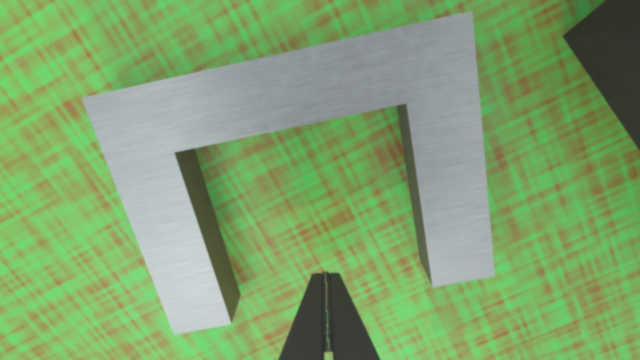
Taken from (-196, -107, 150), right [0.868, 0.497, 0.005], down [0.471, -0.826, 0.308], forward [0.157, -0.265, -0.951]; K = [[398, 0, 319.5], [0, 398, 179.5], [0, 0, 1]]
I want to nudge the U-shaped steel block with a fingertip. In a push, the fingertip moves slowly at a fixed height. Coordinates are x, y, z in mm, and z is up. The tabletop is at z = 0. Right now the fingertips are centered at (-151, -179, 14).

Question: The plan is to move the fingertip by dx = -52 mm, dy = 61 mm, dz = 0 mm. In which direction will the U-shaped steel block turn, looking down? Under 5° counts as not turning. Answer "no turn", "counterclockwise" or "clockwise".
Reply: no turn
